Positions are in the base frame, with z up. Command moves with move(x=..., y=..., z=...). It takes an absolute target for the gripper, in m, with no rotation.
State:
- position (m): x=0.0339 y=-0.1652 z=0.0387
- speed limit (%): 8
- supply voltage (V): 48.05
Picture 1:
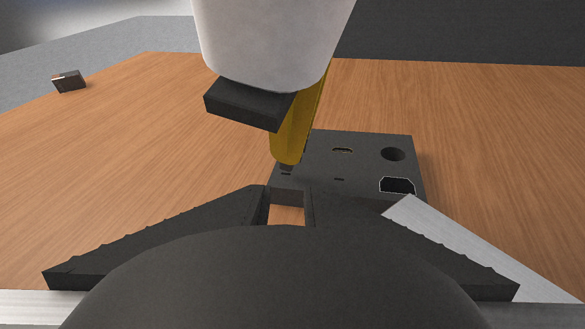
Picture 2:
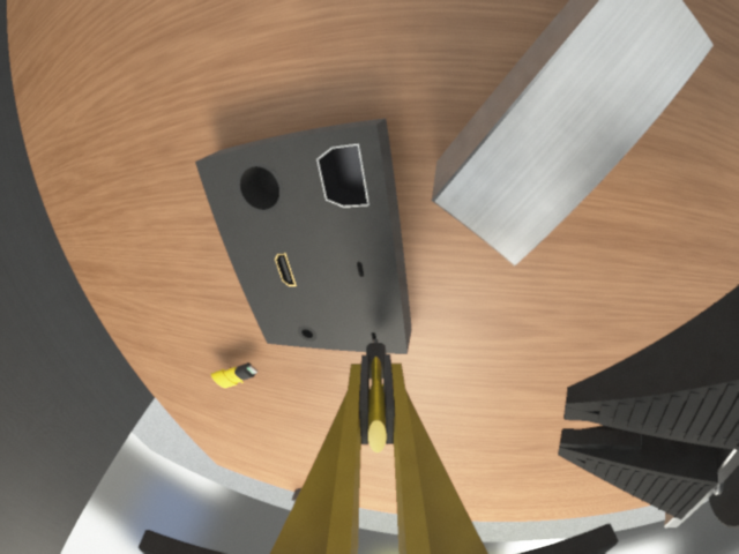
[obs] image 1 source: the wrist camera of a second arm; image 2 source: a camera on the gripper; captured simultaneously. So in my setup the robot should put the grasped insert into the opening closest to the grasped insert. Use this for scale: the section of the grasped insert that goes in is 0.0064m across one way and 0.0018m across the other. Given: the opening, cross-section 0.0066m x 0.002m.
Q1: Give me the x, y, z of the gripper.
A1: x=0.0339 y=-0.1652 z=0.0387

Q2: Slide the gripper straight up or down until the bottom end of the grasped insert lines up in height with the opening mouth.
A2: move(x=0.0339, y=-0.1652, z=0.0336)
